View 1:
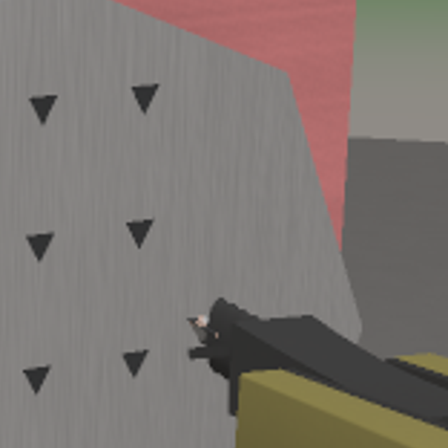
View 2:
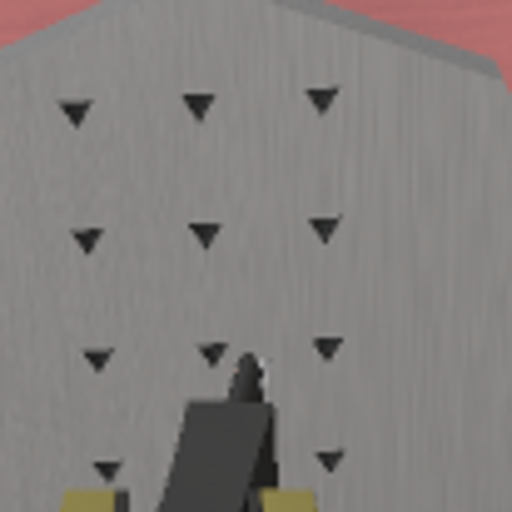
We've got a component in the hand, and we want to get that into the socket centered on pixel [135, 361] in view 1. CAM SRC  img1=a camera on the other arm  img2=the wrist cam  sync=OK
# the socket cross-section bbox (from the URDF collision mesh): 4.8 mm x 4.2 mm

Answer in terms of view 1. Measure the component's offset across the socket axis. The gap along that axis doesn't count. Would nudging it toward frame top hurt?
Yes
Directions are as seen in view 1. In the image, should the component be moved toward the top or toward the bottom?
Bottom
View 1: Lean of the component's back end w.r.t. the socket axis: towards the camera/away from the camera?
Towards
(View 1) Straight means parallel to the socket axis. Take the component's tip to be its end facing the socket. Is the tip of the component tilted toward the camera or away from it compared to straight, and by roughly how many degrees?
Away from the camera, 10°
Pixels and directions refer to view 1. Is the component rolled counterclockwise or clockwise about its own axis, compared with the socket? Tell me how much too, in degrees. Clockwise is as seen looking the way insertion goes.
Hard to tell from this view: probably between 11° clockwise and 18° counterclockwise. A closer look or another angle would help.
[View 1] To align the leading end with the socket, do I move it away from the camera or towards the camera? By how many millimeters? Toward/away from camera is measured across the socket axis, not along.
Away, 16.7 mm
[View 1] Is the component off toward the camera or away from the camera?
toward the camera
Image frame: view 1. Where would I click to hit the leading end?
[201, 325]
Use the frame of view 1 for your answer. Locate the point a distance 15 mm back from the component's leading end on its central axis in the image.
[258, 358]
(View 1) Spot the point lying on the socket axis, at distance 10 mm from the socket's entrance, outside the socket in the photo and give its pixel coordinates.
[177, 379]
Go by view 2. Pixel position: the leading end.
[255, 366]
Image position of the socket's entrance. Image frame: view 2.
[327, 347]
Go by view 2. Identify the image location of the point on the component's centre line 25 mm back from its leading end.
[222, 478]
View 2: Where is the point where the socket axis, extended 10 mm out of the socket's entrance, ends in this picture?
[333, 382]
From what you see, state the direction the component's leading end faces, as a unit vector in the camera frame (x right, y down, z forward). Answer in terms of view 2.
[0.19, -0.41, 0.89]
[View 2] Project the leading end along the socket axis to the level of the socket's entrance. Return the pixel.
[248, 263]
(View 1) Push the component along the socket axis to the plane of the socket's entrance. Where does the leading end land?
[73, 275]
